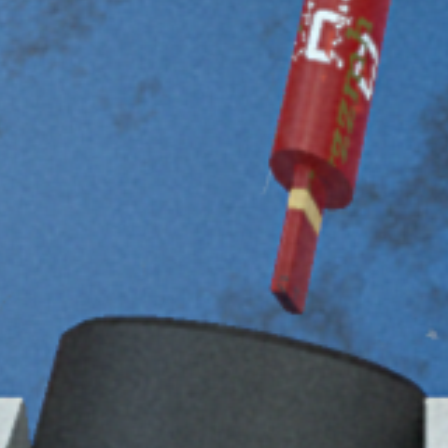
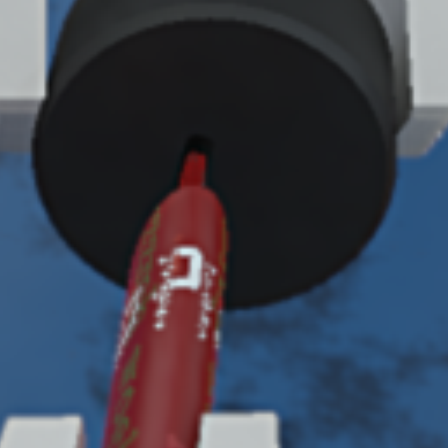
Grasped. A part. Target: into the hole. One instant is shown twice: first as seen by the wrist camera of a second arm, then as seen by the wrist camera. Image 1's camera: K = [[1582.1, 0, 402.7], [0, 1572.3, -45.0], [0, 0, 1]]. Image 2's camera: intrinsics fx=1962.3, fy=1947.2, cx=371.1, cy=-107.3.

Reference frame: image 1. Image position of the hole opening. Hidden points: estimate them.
(274, 373)
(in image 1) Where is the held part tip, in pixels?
(286, 302)
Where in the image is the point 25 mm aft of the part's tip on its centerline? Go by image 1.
(340, 39)
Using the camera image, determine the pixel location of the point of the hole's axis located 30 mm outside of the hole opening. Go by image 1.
(339, 55)
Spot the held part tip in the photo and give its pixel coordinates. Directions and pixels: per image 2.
(187, 191)
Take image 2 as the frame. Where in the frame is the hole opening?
(190, 178)
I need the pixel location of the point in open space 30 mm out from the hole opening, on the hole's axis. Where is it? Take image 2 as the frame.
(161, 402)
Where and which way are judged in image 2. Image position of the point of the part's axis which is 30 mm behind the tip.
(157, 428)
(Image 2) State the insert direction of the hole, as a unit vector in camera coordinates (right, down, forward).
[-0.01, -0.42, 0.91]
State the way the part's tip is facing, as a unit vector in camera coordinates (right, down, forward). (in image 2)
[-0.01, -0.42, 0.91]
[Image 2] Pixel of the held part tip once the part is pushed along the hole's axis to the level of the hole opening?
(191, 155)
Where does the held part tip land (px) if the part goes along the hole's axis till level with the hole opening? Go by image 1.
(273, 368)
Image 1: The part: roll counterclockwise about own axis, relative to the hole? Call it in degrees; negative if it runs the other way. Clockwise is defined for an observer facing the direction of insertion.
0.8
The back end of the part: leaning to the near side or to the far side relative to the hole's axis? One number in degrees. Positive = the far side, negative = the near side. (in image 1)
0.0
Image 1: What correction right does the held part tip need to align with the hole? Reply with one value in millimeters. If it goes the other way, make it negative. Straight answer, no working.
0
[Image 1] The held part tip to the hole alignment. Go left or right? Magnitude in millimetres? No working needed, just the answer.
0 mm
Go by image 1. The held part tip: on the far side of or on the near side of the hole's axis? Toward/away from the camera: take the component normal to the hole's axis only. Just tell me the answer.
near side
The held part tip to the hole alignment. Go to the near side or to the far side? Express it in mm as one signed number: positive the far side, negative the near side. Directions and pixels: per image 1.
2
